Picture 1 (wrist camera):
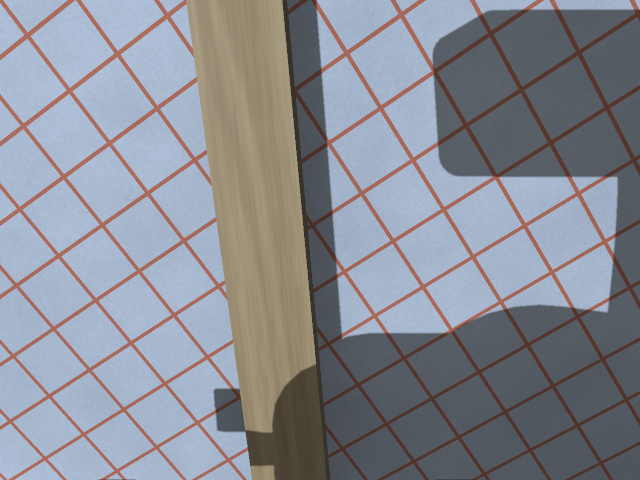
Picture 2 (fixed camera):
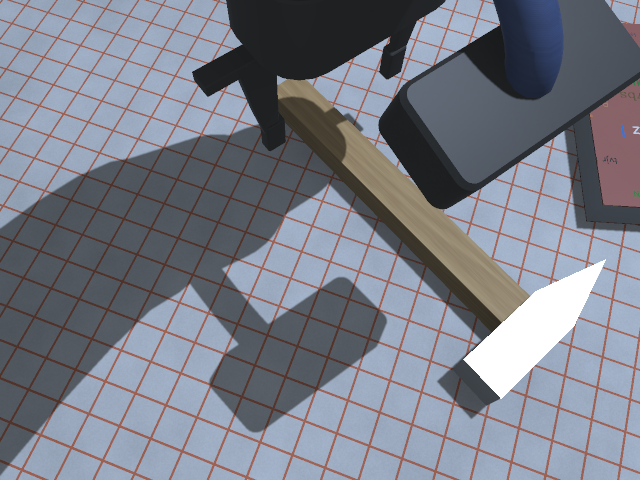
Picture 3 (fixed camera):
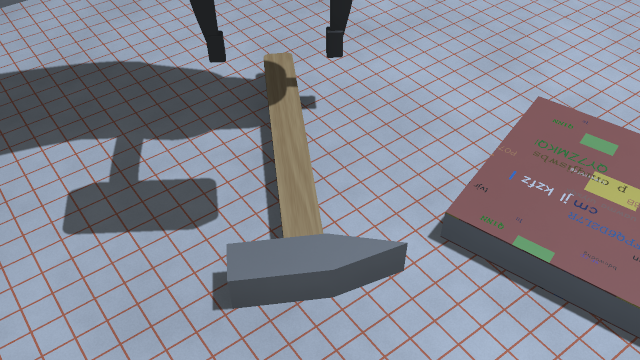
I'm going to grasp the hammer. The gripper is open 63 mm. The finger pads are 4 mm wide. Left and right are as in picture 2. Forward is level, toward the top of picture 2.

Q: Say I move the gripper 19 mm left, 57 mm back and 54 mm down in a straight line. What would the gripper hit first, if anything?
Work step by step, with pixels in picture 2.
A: Path of the gripper's tip: (333, 105) to (296, 251)
Height above the table: 42 mm to -12 mm
After 37 mm, a finger hits the hammer at (374, 145).
Answer: The hammer
